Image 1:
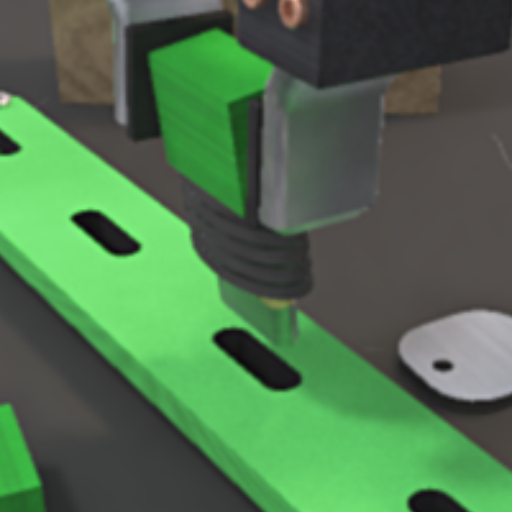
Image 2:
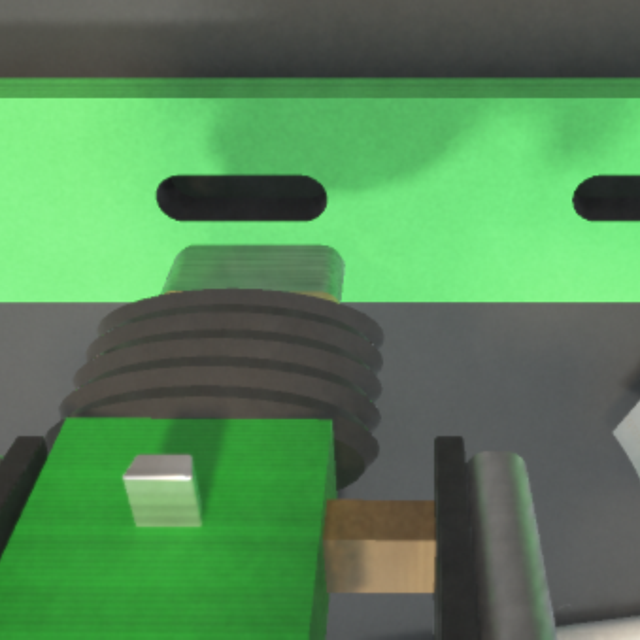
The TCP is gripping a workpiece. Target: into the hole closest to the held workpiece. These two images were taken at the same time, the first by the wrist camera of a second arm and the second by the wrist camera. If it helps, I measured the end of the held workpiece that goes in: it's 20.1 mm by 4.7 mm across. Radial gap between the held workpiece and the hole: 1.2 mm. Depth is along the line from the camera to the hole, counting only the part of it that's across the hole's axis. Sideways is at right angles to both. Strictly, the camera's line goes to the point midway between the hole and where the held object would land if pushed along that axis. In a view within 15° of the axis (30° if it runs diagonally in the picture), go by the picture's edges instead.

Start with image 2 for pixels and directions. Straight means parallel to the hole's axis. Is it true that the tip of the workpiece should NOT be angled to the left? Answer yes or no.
yes
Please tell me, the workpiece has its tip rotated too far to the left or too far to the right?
Too far to the left.
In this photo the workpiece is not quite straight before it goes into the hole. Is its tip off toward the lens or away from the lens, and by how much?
Toward the lens, 6°
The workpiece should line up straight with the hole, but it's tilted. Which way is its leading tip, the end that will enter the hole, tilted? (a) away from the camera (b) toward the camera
b
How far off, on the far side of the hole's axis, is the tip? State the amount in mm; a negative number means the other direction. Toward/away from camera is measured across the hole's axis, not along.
0
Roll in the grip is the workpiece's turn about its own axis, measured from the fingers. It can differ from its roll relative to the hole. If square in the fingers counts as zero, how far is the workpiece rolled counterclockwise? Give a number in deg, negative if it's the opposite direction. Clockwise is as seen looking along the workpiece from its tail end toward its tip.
0
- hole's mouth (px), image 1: (256, 358)
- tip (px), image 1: (259, 318)
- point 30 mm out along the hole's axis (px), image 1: (249, 201)
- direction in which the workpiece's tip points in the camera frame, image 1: [0.09, 0.82, 0.56]
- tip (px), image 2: (261, 259)
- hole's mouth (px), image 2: (241, 198)
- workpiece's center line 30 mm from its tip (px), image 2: (199, 497)
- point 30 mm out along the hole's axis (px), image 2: (176, 360)
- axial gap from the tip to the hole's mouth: 11 mm
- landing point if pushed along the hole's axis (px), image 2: (276, 210)
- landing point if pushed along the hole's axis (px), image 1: (261, 373)
